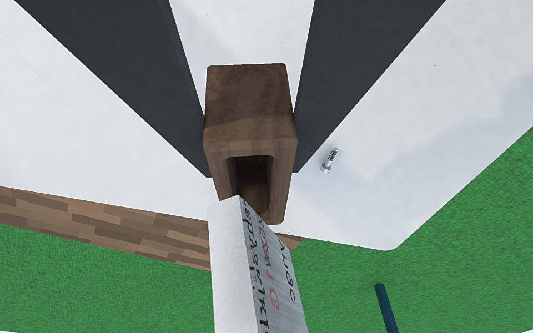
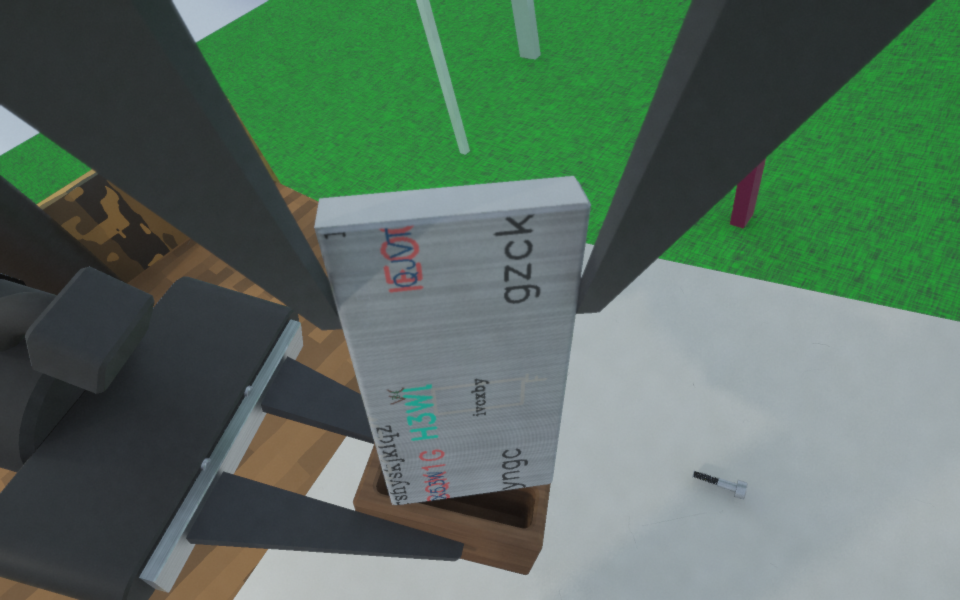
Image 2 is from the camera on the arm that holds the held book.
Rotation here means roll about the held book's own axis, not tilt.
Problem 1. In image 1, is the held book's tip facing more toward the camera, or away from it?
away
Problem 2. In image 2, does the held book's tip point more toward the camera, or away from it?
away
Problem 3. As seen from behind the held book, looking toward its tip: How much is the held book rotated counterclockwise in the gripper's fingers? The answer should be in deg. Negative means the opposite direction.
+4
